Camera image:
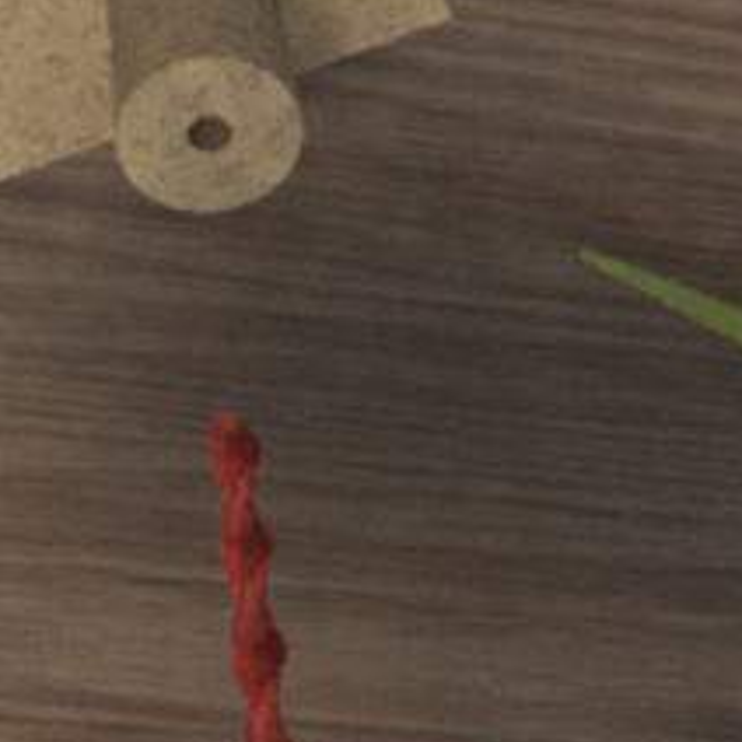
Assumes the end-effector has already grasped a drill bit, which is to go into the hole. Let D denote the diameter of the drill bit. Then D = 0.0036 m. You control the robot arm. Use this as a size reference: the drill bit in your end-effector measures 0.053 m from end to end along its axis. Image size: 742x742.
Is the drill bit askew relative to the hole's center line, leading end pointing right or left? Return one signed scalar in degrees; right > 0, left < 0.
0.0
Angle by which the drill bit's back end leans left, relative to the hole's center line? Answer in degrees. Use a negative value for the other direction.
0.0
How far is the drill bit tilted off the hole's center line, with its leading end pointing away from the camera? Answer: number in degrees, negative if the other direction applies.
0.0
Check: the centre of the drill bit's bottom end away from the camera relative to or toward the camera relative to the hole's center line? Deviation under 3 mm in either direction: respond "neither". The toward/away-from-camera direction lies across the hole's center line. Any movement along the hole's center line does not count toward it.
toward
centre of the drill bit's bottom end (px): (234, 429)
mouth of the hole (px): (209, 136)
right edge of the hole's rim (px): (231, 133)
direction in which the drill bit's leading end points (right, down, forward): [-0.10, -0.53, 0.84]
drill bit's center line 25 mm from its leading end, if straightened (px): (266, 707)
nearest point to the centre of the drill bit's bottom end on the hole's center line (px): (248, 466)
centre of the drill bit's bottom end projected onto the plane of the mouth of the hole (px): (196, 102)
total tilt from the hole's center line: 0.0 deg
